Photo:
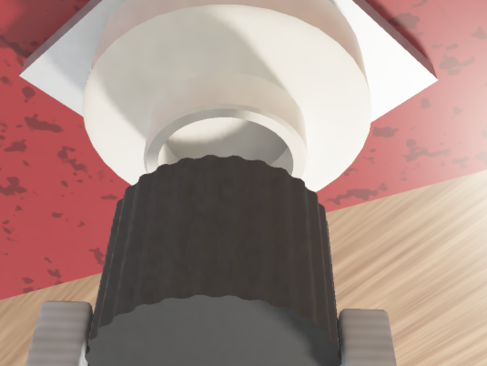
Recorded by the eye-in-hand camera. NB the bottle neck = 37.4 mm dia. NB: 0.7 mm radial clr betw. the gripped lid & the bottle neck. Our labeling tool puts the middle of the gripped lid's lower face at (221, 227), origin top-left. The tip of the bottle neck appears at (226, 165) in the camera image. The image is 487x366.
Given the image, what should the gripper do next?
It's lined up and straight, so guide it straight on.
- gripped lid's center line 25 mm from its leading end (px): (214, 348)
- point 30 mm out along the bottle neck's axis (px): (220, 288)
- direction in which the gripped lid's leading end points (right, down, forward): [-0.01, -0.58, 0.82]
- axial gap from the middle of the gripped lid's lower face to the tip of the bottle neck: 16.6 mm
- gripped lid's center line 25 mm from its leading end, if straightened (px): (215, 348)
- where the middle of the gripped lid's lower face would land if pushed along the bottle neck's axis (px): (224, 165)
